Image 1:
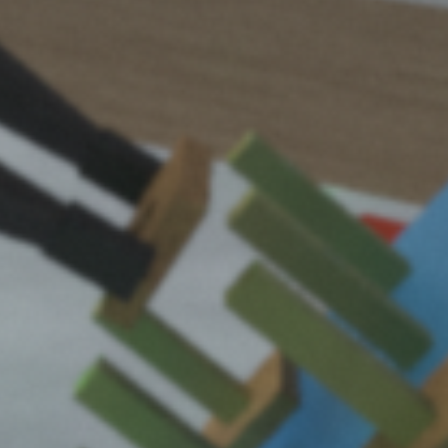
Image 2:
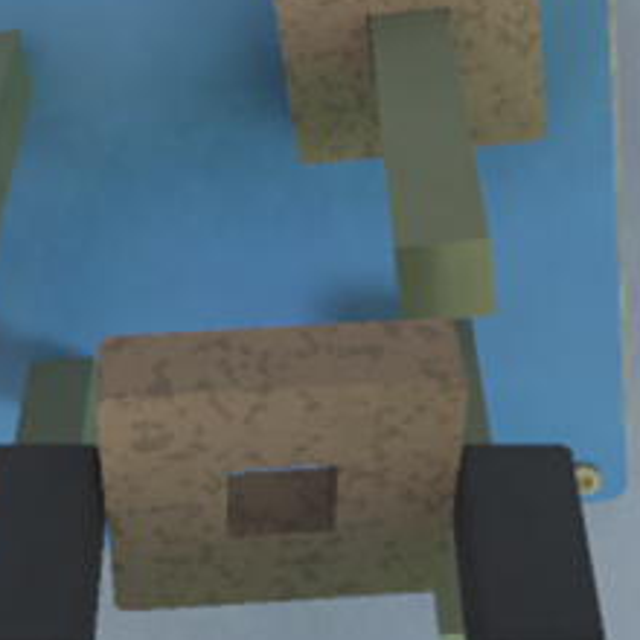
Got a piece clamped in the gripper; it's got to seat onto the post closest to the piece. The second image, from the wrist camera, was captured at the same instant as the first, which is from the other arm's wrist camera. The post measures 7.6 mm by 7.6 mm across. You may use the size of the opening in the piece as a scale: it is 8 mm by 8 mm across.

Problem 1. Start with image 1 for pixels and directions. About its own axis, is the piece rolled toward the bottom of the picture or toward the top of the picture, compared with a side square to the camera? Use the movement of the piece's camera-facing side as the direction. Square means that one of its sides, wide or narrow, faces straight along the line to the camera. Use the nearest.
Down
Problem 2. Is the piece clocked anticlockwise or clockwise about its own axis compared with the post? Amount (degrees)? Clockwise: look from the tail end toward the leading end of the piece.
Clockwise, 7 degrees
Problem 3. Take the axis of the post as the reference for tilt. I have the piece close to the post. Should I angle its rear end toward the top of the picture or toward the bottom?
Top
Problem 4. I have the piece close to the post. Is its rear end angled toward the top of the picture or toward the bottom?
Bottom
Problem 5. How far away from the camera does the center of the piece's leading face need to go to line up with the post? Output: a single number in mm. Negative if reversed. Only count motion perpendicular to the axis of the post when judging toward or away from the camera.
-15.0
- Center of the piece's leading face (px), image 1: (173, 239)
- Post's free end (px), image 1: (240, 281)
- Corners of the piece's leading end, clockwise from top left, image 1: (215, 148), (210, 210), (129, 334), (140, 264)
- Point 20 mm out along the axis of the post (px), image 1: (141, 201)
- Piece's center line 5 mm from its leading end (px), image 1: (146, 225)
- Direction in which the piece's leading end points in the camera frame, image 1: [0.86, 0.47, 0.19]
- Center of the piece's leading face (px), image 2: (275, 437)
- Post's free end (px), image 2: (445, 282)
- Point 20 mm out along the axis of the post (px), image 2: (472, 465)
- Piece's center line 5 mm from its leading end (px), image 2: (281, 493)
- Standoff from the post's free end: 9.9 mm
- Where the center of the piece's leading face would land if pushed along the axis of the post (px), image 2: (275, 350)
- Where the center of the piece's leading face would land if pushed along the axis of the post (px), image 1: (219, 276)
